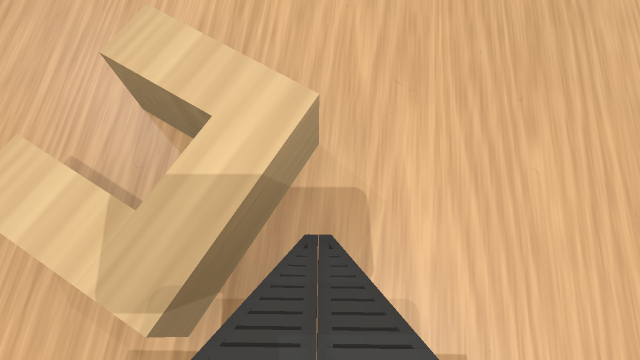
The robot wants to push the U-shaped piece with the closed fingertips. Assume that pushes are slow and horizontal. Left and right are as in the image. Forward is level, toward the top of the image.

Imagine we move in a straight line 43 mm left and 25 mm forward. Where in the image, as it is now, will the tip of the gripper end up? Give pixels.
(180, 178)

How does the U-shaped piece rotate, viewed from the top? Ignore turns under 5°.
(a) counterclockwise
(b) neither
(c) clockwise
b
